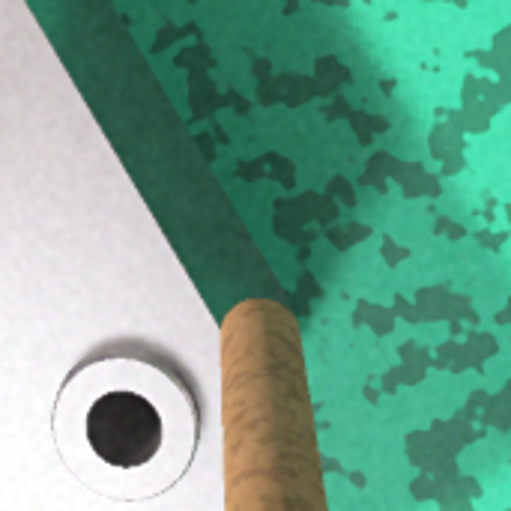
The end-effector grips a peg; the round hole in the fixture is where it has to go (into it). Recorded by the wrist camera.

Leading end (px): (260, 338)
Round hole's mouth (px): (123, 429)
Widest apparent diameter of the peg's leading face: 82 px
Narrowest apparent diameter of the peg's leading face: 79 px
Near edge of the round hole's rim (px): (132, 391)
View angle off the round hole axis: 25 degrees
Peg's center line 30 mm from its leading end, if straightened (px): (236, 507)
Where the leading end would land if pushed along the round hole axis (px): (269, 271)
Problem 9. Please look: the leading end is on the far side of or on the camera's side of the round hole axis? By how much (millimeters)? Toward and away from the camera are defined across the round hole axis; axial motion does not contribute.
Camera's side, 19.0 mm
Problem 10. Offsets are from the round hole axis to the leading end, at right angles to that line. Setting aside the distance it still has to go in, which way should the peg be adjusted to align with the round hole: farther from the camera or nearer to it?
Farther
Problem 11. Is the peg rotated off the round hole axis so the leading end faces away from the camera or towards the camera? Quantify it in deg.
Away, 3 degrees
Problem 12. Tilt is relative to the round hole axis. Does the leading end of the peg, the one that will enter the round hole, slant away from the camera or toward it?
away
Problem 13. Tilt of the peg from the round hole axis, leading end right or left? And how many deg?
Left, 5 degrees
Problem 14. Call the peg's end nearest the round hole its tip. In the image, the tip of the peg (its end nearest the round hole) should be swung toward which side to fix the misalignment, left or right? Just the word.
right
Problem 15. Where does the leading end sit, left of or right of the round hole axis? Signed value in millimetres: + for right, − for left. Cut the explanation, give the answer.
10.2
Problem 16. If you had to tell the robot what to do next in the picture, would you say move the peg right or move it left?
I'd say move it left.
